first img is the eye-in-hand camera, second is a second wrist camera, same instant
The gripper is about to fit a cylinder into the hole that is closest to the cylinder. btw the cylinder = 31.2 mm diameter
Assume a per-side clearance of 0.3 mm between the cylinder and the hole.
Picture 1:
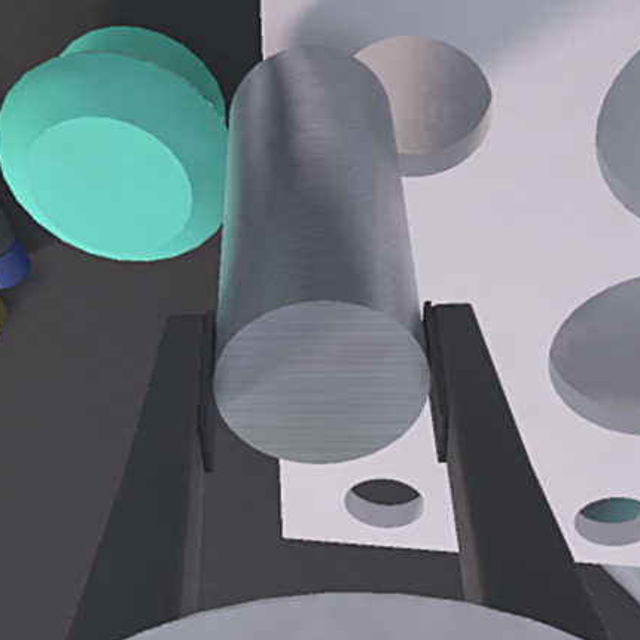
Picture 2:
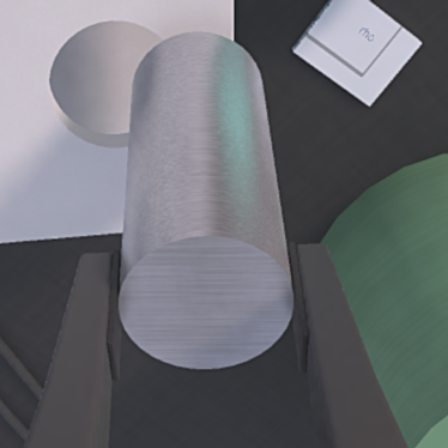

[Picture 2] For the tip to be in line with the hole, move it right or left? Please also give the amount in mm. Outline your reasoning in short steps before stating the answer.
Tip at (197, 94), hole at (115, 86)
Gap along the axis ≈ 6.8 mm
Pushed straight in, it lands at (193, 83)
Its miss has a component of 75.4 px right
Scale that way ≈ 4.13 px/mm
Offset = 75.4 / 4.13 = 18.3 mm
Final answer: 18.3 mm left
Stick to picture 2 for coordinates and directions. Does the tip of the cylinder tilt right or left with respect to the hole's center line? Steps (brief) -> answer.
Tip at (197, 94)
50 mm back along its center line: (202, 217)
If it were straight, that would be at (234, 195)
The difference has a component of 36.7 px left
At about 5.08 px/mm, that's 36.7 / 5.08 = 7.2 mm
Its back end leans asin(7.2 / 50) = 8° that way, so its tip points right
Final answer: right
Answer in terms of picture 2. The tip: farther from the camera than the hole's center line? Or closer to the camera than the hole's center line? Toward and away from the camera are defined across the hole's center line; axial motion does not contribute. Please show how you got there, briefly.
Picture 2: tip at (197, 94), hole at (115, 86)
Picture 1: tip at (310, 123), hole at (410, 110)
Let g be the gap along the axis, d the offset away from picture 2's camera, and s the offset to the right in picture 2
s ≈ 18.2 mm
In picture 2 it looks 5.2 mm out along the axis: 0.38 g + 0.92 d - 0.09 s = 5.2
In picture 1 it looks 3.7 mm out along the axis: 0.55 g - 0.81 d + 0.2 s = 3.7
Solving: g = 6.9 mm, d = 4.6 mm
Final answer: farther
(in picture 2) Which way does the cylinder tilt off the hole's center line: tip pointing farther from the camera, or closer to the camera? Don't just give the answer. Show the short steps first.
Tip at (197, 94)
50 mm back along its center line: (202, 217)
If it were straight, that would be at (234, 195)
The difference has a component of 14.7 px farther from the camera
At about 4.4 px/mm, that's 14.7 / 4.4 = 3.3 mm
Its back end leans asin(3.3 / 50) = 4° that way, so its tip points closer to the camera
Final answer: closer
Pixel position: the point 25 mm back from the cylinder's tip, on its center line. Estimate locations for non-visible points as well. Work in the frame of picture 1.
(313, 193)
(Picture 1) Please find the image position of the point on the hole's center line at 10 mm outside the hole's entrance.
(408, 140)
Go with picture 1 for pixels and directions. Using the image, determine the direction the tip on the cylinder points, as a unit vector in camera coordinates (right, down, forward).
[-0.02, -0.68, 0.73]
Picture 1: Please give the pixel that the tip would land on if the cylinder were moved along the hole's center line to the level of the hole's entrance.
(314, 103)
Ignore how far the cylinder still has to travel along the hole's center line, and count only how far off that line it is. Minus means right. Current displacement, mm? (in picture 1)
18.8 mm
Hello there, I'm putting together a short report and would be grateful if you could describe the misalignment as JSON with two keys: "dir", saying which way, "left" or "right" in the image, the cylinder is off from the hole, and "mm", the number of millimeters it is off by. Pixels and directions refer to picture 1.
{"dir": "left", "mm": 18.8}
